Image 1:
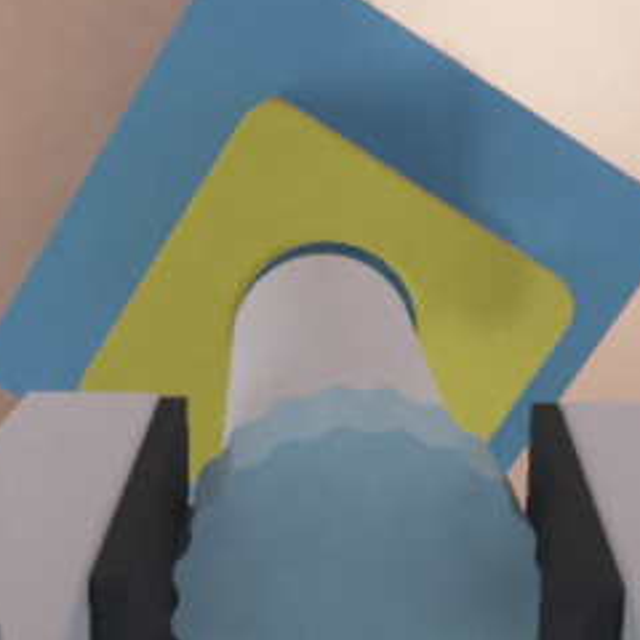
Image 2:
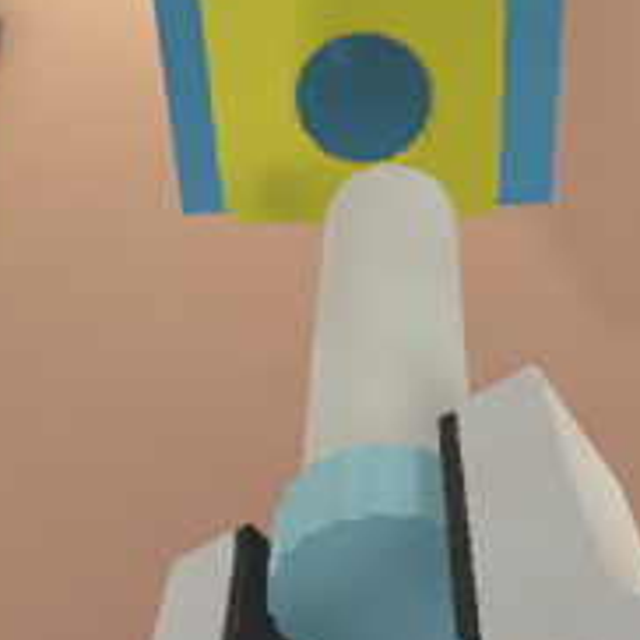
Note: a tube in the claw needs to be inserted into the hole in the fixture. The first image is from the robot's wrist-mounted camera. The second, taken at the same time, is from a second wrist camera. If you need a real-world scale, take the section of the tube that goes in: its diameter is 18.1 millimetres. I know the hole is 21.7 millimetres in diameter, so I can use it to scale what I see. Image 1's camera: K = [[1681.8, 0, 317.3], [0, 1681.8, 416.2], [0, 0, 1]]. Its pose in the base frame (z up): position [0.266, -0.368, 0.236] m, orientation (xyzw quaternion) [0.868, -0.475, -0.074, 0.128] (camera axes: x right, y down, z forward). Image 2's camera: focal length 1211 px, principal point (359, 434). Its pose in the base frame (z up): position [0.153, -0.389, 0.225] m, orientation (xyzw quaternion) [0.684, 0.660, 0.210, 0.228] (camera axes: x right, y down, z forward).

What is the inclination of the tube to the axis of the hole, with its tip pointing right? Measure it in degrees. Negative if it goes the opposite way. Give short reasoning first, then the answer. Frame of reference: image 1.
Tip at (322, 340)
50 mm back along its center line: (343, 491)
If it were straight, that would be at (319, 510)
The difference has a component of 24.2 px right
At about 13.69 px/mm, that's 24.2 / 13.69 = 1.8 mm
Its rear end leans asin(1.8 / 50) = 2° that way, so its tip points left
Answer: -2
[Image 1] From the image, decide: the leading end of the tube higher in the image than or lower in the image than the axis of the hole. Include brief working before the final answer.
Tip at (322, 340), hole at (327, 332)
Gap along the axis ≈ 30.2 mm
Pushed straight in, it lands at (323, 277)
Its miss has a component of 55.2 px up in the image
Scale that way ≈ 8.18 px/mm
Offset = 55.2 / 8.18 = 6.7 mm
Answer: higher
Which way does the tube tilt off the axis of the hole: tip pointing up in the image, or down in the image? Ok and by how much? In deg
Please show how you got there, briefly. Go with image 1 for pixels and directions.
Tip at (322, 340)
50 mm back along its center line: (343, 491)
If it were straight, that would be at (319, 510)
The difference has a component of 19.8 px up in the image
At about 12.89 px/mm, that's 19.8 / 12.89 = 1.5 mm
Its rear end leans asin(1.5 / 50) = 2° that way, so its tip points down in the image
Answer: 2° down
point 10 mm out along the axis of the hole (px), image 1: (327, 353)
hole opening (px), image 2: (363, 104)
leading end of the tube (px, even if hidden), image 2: (390, 220)
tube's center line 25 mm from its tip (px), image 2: (389, 319)
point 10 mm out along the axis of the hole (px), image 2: (362, 128)
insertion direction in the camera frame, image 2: [0.01, -0.59, 0.81]
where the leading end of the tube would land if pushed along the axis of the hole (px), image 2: (389, 136)
